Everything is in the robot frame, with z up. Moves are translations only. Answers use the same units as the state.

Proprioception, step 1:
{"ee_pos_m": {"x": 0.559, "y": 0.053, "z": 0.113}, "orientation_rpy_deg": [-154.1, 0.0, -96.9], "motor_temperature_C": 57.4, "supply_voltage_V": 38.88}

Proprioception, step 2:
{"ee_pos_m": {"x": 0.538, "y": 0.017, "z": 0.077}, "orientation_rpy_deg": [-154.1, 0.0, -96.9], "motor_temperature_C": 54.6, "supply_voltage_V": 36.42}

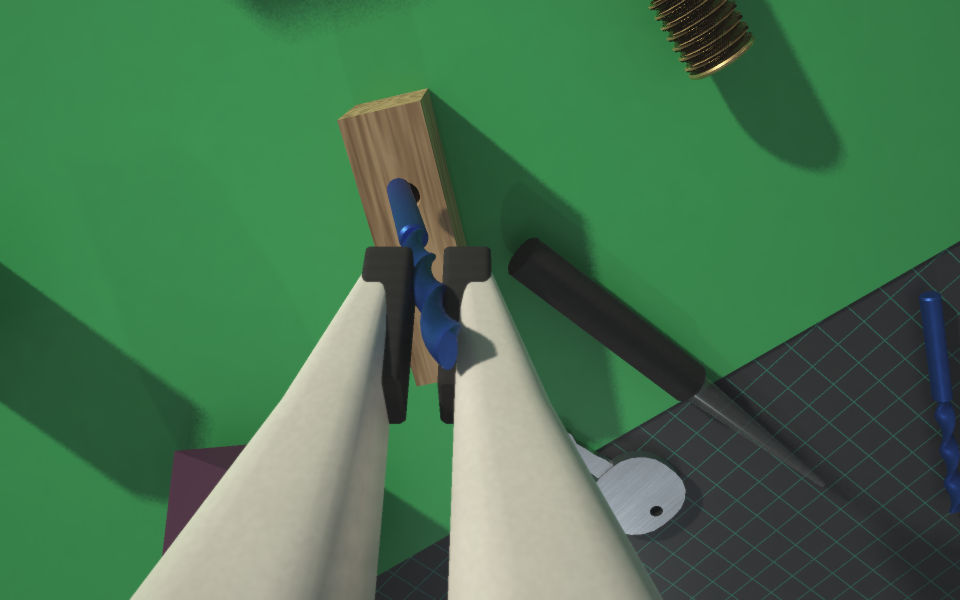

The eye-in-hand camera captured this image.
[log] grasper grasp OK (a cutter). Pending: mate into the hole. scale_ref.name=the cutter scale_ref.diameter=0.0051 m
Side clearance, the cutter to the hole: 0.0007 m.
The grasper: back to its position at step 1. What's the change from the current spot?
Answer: {"x": 0.021, "y": 0.036, "z": 0.036}
